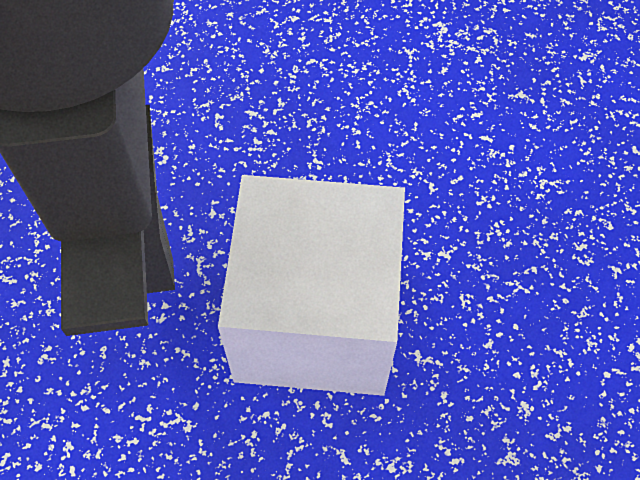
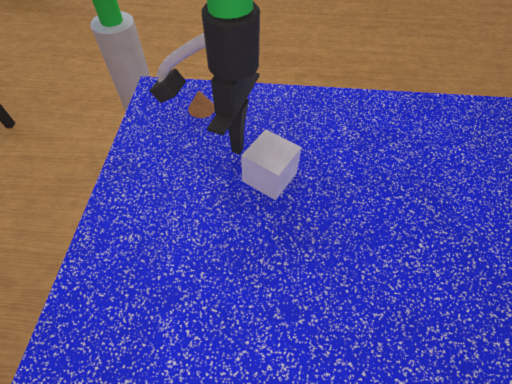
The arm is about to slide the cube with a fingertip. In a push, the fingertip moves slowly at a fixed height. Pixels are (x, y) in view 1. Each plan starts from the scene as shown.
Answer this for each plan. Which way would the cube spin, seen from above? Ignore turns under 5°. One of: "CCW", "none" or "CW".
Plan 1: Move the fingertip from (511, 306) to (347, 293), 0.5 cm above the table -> CCW
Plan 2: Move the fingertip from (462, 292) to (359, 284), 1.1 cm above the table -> CCW
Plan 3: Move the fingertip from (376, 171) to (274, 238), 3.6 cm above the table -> CCW
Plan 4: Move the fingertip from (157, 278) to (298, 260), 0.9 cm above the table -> CW
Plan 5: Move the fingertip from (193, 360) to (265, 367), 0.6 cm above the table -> CCW
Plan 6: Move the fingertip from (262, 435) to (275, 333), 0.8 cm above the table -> CW
